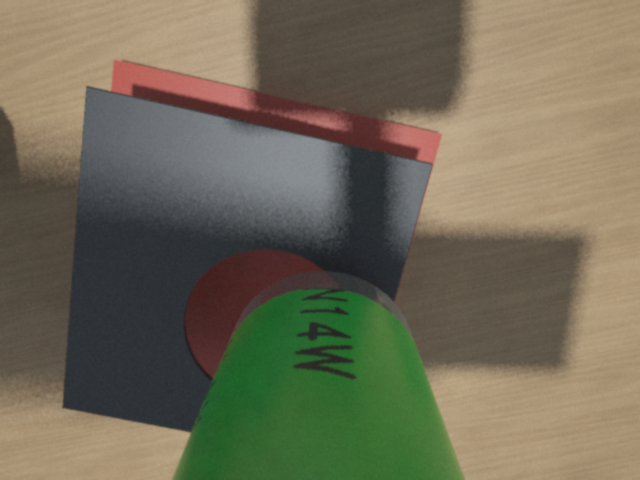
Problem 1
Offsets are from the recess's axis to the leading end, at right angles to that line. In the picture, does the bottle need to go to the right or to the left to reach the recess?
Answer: It needs to go to the left.
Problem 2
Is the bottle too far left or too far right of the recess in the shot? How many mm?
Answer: Right, 18 mm
